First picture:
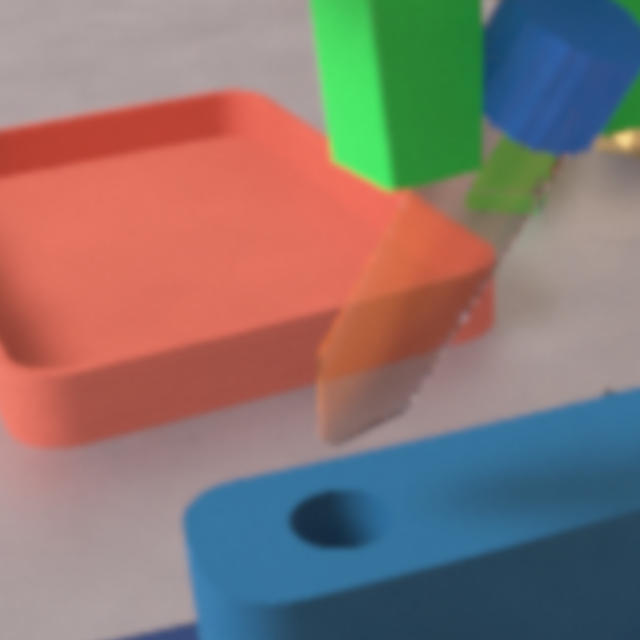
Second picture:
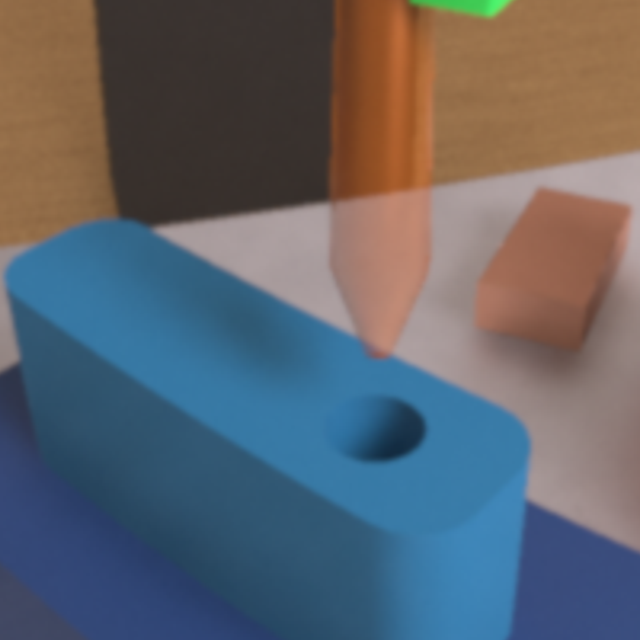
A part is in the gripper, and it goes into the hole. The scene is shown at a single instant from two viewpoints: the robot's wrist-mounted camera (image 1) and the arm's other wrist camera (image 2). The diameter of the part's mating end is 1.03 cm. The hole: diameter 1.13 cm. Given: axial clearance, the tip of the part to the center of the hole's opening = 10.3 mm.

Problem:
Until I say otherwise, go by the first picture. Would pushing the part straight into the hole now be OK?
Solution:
No. Swing the part's upper end 23.6° left and 18.4° away from the camera, pivoting on its tip. Then push it straight in.
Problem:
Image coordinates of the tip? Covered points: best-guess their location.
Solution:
(331, 435)
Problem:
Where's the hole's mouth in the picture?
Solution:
(341, 518)
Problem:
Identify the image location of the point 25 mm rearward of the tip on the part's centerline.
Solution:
(432, 264)
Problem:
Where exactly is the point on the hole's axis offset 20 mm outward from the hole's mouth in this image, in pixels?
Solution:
(330, 350)
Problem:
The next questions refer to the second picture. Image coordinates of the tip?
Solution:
(378, 356)
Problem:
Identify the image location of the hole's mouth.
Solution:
(374, 427)
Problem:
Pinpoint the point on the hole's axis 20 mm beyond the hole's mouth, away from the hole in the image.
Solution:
(375, 278)
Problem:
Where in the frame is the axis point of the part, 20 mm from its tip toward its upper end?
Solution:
(381, 164)
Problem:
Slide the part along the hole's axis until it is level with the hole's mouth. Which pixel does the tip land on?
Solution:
(378, 429)
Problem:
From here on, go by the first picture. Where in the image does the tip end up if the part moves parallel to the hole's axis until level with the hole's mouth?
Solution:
(337, 519)
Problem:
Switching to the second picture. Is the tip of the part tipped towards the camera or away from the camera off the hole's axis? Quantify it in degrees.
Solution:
29.6° towards
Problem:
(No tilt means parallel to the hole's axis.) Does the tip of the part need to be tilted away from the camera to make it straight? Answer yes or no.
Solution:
yes
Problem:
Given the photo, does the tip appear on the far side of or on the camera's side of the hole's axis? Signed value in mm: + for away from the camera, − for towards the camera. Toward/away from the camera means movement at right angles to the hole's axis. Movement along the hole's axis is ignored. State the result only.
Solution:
0
